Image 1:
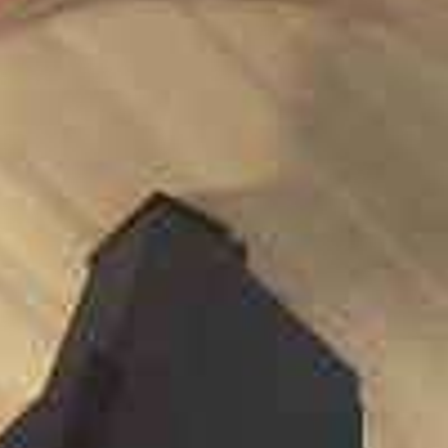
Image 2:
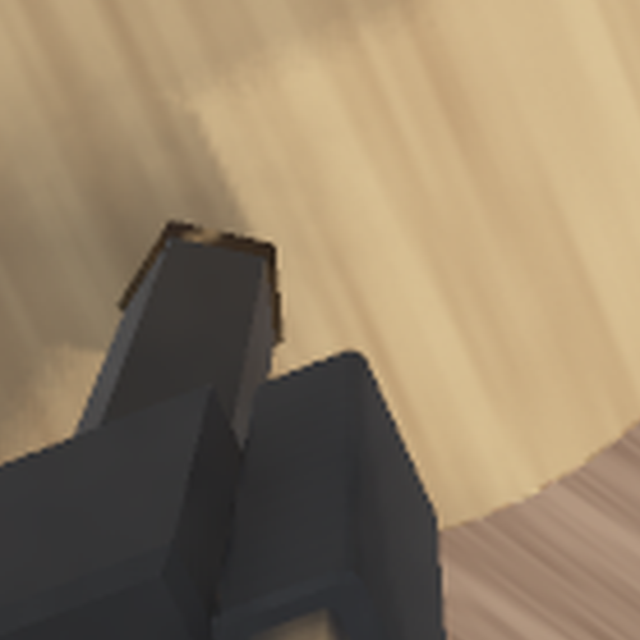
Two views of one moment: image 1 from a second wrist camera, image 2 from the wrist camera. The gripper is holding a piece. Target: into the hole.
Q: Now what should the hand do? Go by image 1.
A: It's lined up and straight, so push it straight in.
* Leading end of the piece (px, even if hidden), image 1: (170, 276)
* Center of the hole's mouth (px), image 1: (171, 272)
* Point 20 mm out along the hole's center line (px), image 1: (148, 361)
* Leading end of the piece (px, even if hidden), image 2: (205, 303)
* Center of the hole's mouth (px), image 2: (206, 298)
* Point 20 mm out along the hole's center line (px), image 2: (181, 388)
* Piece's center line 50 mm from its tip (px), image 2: (123, 594)
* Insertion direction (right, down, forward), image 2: [-0.01, -0.22, 0.98]
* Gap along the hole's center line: 1.1 mm
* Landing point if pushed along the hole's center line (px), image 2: (206, 299)
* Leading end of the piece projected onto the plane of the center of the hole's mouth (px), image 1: (171, 272)
